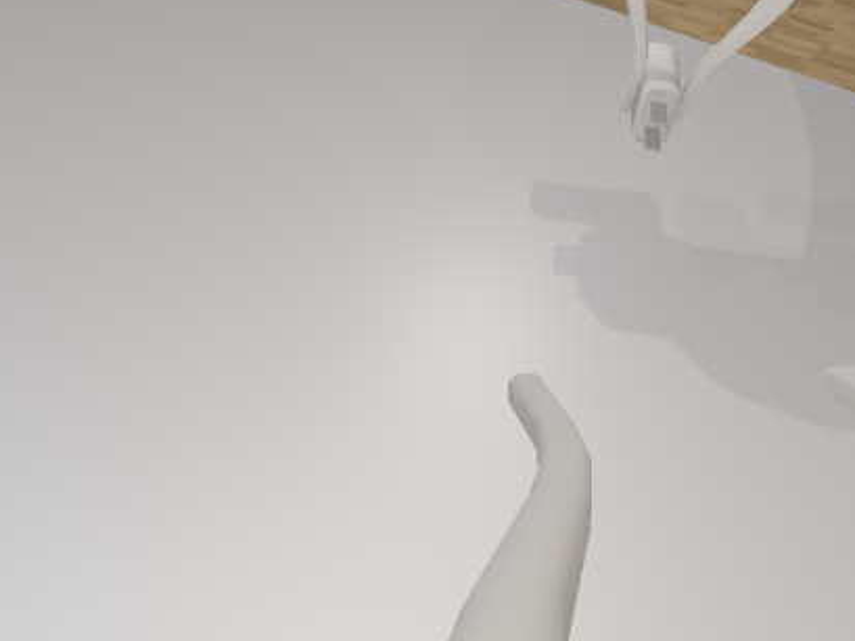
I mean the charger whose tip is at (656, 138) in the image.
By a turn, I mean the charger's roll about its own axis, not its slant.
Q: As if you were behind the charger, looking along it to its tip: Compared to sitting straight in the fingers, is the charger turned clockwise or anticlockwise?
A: clockwise
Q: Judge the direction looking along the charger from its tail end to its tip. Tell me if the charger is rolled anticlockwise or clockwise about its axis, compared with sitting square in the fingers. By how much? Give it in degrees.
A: clockwise, 7.3 degrees
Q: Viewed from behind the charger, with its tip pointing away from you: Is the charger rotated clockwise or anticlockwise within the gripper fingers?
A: clockwise
